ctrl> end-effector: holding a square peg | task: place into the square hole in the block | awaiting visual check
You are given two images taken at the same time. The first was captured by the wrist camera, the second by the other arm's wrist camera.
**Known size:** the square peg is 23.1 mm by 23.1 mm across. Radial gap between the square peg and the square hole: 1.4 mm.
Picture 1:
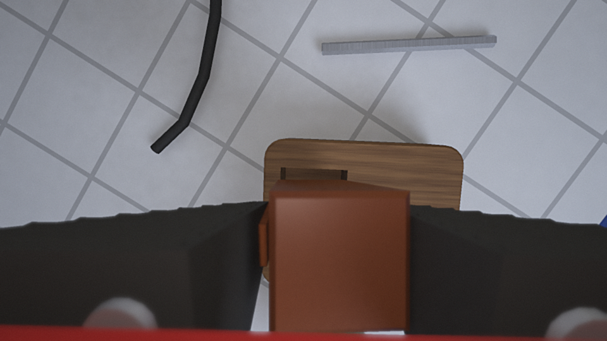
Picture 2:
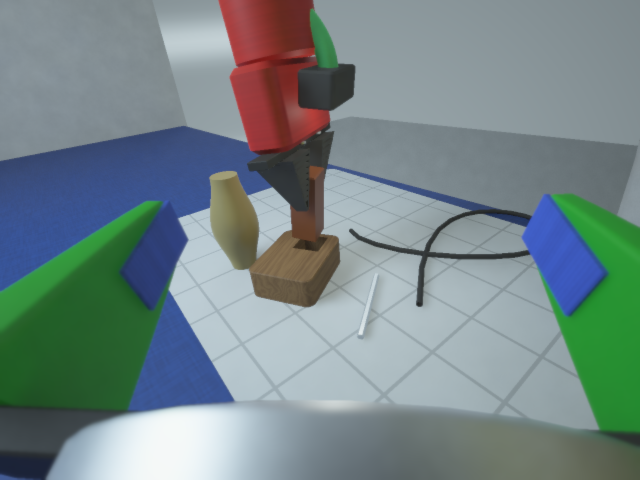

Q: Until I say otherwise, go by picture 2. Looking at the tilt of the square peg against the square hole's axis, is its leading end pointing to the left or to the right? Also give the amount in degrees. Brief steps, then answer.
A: Leading end at (308, 233)
20 mm back along its center line: (307, 215)
If it were straight, that would be at (306, 214)
The difference has a component of 1.5 px to the right
At about 1.1 px/mm, that's 1.5 / 1.1 = 1.4 mm
Its tail end leans asin(1.4 / 20) = 4° that way, so its leading end points to the left
So: left, 4°
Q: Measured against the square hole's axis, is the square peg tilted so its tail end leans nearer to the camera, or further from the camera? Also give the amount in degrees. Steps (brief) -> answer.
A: Leading end at (308, 233)
20 mm back along its center line: (307, 215)
If it were straight, that would be at (306, 214)
The difference has a component of 1.2 px nearer to the camera
At about 0.47 px/mm, that's 1.2 / 0.47 = 2.6 mm
Its tail end leans asin(2.6 / 20) = 7° that way, so its leading end points further from the camera
So: nearer, 7°
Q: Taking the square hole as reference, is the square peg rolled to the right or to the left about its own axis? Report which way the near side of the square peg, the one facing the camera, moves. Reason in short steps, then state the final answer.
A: Across its leading end, its midline runs from (298, 231) to (318, 235)
Matched to the square hole, that would run from (298, 231) to (318, 236)
So it's rolled about 2° to the right
So: right
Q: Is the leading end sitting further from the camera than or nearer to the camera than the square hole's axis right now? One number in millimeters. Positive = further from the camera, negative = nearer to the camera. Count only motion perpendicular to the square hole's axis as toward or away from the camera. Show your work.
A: Picture 2: leading end at (308, 233), square hole at (310, 242)
Picture 1: leading end at (310, 211), square hole at (312, 201)
Let g be the gap along the axis, d the offset away from picture 2's camera, and s the offset to the right in picture 2
s ≈ -1.1 mm
In picture 2 it looks 8.7 mm out along the axis: 0.86 g + 0.51 d = 8.7
In picture 1 it looks -0.9 mm across the axis (right is positive): -0.91 d - 0.41 s = -0.9
Solving: g = 9.2 mm, d = 1.5 mm
So: 1.5
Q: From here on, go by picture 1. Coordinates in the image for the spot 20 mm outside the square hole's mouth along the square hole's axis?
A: (312, 214)
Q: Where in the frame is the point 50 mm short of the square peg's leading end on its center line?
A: (329, 243)
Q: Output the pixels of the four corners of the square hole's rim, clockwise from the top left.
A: (280, 167), (347, 170), (343, 235), (278, 232)
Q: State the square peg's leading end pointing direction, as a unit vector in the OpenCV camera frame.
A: [-0.06, 0.00, 1.00]
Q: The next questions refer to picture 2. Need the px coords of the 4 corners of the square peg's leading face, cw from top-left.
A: (302, 225), (322, 229), (314, 242), (293, 237)
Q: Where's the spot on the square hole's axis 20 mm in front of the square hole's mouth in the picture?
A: (308, 224)
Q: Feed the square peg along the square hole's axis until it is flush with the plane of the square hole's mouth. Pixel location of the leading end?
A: (309, 242)
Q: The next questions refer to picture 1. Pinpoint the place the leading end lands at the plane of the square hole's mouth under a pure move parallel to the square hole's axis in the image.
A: (310, 205)
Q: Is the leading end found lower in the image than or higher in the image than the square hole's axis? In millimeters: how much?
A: lower, 1.6 mm
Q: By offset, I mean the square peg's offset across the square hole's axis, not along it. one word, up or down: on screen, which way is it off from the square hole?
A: down
